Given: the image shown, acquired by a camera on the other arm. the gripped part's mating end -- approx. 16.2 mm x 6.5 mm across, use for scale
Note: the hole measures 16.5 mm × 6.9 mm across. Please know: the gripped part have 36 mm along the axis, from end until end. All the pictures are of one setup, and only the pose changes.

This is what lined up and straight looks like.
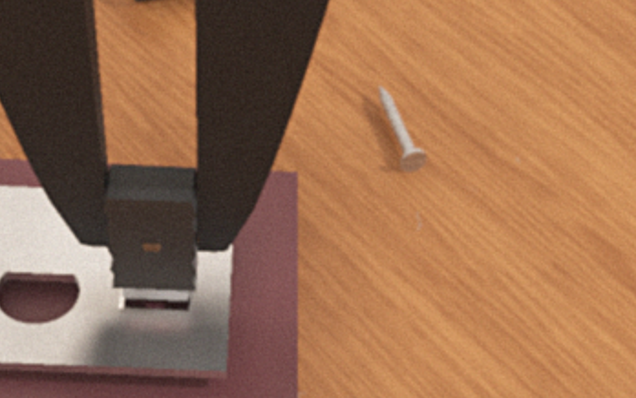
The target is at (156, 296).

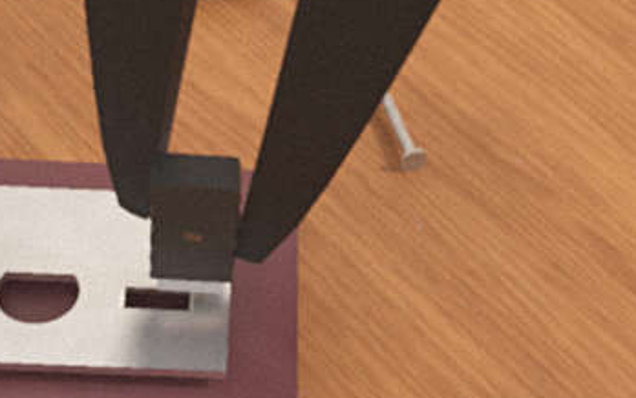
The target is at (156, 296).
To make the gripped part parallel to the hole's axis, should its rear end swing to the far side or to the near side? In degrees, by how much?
2° to the near side

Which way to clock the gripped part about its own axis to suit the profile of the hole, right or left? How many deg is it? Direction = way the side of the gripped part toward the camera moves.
1° left

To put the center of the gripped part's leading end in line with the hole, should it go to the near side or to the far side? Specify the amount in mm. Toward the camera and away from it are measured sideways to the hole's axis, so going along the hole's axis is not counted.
1 mm to the near side
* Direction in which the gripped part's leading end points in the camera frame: [-0.09, 0.55, 0.83]

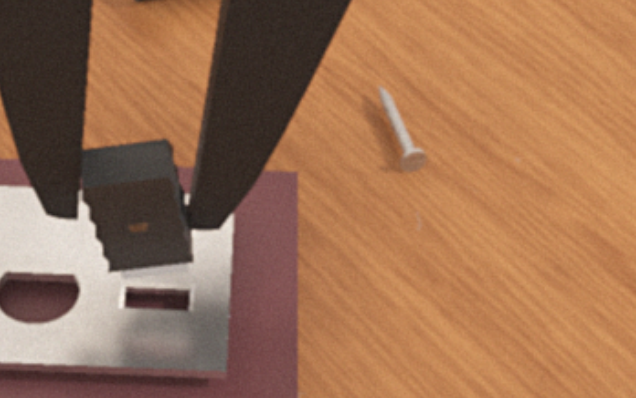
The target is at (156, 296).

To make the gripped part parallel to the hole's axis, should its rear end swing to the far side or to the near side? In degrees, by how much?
4° to the far side

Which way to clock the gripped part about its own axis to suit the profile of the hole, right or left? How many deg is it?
5° left

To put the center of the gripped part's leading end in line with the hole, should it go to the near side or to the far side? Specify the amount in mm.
0 mm
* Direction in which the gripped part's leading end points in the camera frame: [0.10, 0.45, 0.89]

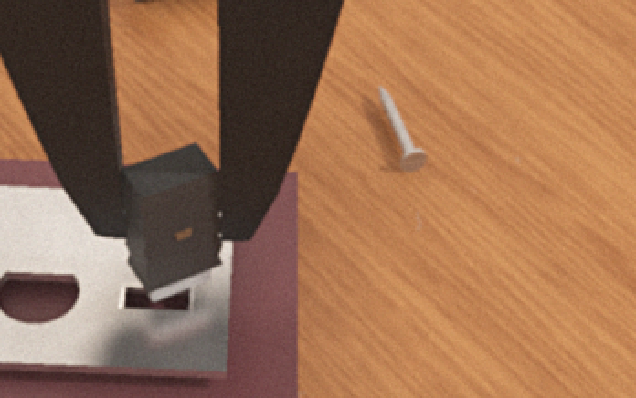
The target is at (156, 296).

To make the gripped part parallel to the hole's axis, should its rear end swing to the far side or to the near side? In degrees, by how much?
2° to the near side

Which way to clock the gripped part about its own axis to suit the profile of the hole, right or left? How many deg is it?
30° left
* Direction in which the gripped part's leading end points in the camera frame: [-0.02, 0.56, 0.83]

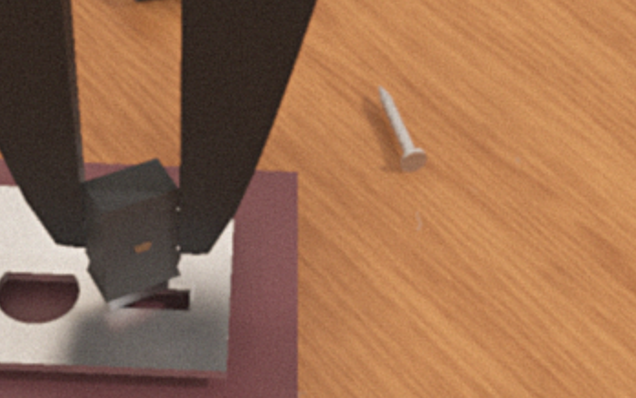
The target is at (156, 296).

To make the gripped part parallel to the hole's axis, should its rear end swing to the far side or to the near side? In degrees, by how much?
0°

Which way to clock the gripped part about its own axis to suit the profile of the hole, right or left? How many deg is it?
30° left

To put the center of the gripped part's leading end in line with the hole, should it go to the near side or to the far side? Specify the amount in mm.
2 mm to the near side
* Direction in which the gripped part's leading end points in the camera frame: [-0.06, 0.52, 0.85]

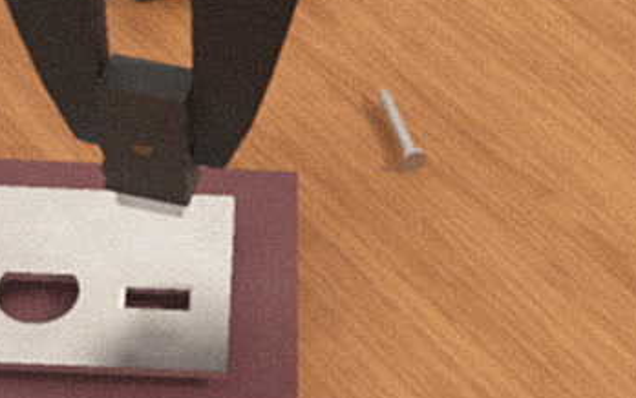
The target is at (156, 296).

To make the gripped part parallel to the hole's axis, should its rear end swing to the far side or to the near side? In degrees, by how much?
0°

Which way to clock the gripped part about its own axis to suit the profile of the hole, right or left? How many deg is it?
12° right

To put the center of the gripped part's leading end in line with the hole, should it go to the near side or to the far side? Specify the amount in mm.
8 mm to the near side
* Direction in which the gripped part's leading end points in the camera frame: [-0.04, 0.53, 0.85]

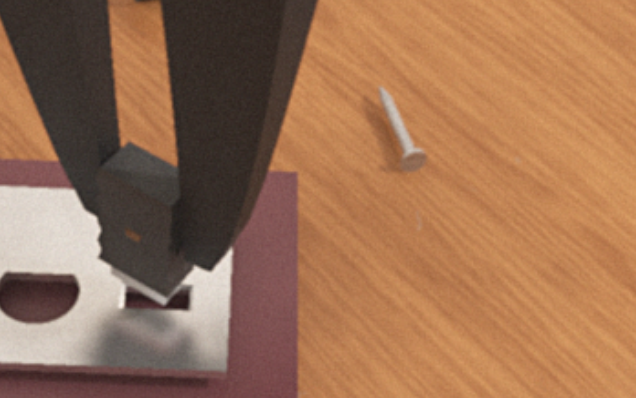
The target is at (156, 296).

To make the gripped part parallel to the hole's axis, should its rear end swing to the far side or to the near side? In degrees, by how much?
0°

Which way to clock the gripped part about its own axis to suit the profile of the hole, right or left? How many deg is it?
31° right

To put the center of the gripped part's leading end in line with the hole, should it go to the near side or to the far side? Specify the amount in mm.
1 mm to the far side
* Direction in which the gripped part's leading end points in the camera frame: [-0.11, 0.52, 0.85]

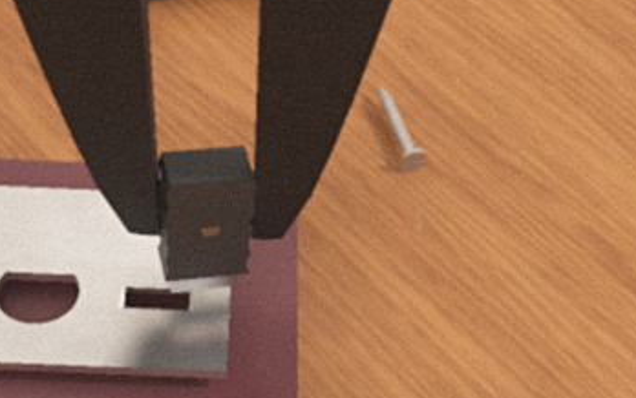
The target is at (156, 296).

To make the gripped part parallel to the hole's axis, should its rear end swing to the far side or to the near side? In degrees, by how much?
3° to the near side

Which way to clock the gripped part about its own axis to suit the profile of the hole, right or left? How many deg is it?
13° left

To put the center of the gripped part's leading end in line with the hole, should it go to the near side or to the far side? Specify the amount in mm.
1 mm to the far side
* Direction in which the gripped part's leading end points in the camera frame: [-0.08, 0.57, 0.82]
